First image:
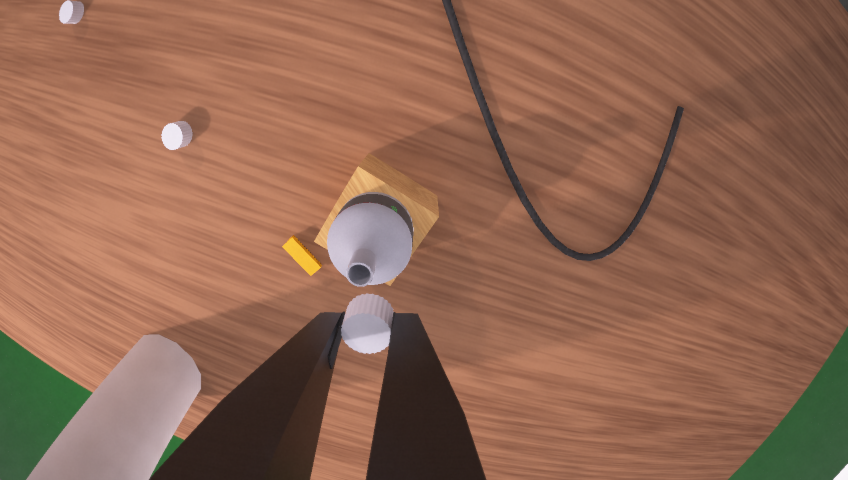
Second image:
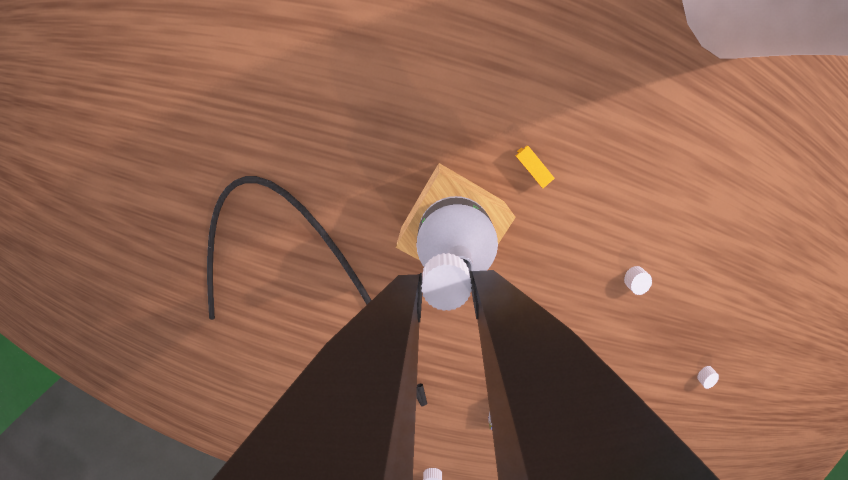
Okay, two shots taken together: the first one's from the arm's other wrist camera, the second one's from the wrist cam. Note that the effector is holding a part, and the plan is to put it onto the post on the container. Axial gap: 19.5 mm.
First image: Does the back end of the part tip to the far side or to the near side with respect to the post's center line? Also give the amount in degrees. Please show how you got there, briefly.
Leading end at (370, 313)
10 mm back along its center line: (366, 330)
If it were straight, that would be at (366, 329)
The difference has a component of 0.8 px to the far side
At about 2.39 px/mm, that's 0.8 / 2.39 = 0.3 mm
Its back end leans asin(0.3 / 10) = 2° that way, so its leading end points to the near side
Answer: Far side, 2°
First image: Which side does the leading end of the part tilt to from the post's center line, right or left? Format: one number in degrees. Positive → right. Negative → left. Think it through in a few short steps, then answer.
Leading end at (370, 313)
10 mm back along its center line: (366, 330)
If it were straight, that would be at (366, 329)
The difference has a component of 0.3 px right
At about 2.98 px/mm, that's 0.3 / 2.98 = 0.1 mm
Its back end leans asin(0.1 / 10) = 1° that way, so its leading end points left
Answer: -1
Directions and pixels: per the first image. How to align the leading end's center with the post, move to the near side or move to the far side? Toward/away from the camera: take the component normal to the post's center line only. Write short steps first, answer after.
The first image: leading end at (370, 313), post at (359, 274)
The second image: leading end at (445, 275), post at (460, 268)
Let g be the gap along the axis, d the offset away from the first image's camera, and s the offset to the right in the first image
s ≈ 7.9 mm
In the first image it looks 12.0 mm out along the axis: 0.48 g + 0.88 d - 0.05 s = 12.0
In the second image it looks 1.6 mm out along the axis: 0.38 g - 0.85 d - 0.37 s = 1.6
Solving: g = 19.6 mm, d = 3.4 mm
Answer: Near side
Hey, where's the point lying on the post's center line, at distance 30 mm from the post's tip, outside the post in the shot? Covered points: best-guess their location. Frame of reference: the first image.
(346, 315)
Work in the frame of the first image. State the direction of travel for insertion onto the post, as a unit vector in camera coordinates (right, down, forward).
[0.01, -0.38, 0.93]
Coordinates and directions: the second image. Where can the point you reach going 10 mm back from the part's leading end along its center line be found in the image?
(446, 285)
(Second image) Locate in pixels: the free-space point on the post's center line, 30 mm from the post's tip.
(465, 301)
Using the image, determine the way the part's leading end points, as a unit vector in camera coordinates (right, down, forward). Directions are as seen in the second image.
[0.03, -0.28, 0.96]
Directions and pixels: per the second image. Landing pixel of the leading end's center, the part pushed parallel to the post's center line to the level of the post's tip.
(444, 256)
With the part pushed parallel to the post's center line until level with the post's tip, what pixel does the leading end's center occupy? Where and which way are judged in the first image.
(376, 287)
